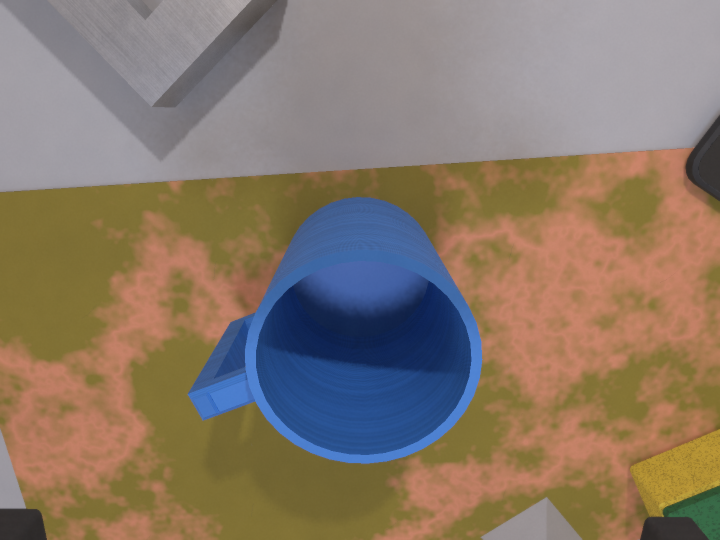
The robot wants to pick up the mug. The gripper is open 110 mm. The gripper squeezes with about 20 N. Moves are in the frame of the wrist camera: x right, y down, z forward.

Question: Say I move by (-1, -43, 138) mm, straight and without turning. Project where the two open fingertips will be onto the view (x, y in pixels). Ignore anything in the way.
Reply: (231, 279) and (469, 284)

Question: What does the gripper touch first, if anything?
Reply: The mug
